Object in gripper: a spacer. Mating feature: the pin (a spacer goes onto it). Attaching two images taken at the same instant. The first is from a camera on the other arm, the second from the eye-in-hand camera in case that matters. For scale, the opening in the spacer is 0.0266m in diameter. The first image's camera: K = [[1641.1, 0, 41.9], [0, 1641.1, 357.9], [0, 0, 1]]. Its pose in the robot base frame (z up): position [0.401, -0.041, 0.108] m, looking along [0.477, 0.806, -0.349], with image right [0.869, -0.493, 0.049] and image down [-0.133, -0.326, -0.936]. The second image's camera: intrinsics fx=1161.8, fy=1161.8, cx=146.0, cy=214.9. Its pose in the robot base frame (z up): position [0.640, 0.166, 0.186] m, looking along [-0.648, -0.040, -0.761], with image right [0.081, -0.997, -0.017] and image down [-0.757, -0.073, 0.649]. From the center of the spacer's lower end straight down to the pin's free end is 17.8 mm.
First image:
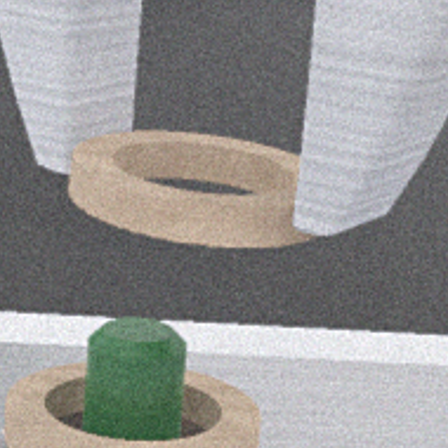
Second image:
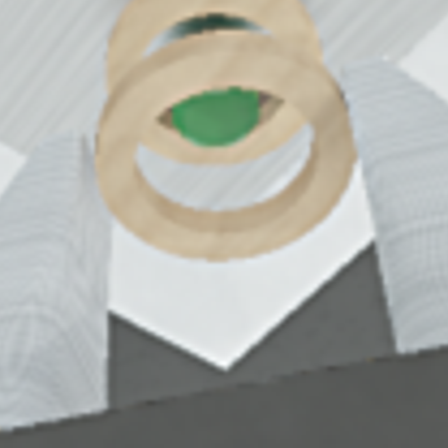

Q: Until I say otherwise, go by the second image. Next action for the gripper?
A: Tilt the spacer's tail end 3 degrees to the left, pivoting on its leading end. Move the spacer 9.2 mm away from the viewer. Then slide it straight on.
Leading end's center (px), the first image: (198, 204)
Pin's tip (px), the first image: (138, 329)
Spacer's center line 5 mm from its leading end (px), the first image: (202, 171)
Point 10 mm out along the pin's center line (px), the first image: (143, 264)
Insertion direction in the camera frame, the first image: [-0.05, 0.94, 0.35]
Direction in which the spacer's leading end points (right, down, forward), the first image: [-0.10, 0.92, 0.38]
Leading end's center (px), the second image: (223, 141)
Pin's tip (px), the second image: (216, 121)
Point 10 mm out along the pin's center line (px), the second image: (217, 158)
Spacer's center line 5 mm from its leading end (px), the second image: (226, 161)
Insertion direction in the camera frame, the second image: [0.02, -0.65, 0.76]
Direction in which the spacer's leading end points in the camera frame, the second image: [-0.04, -0.63, 0.77]
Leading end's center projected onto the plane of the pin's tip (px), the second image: (219, 74)
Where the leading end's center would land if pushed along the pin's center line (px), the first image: (188, 320)
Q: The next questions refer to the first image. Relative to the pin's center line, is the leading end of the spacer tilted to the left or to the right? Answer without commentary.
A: Left
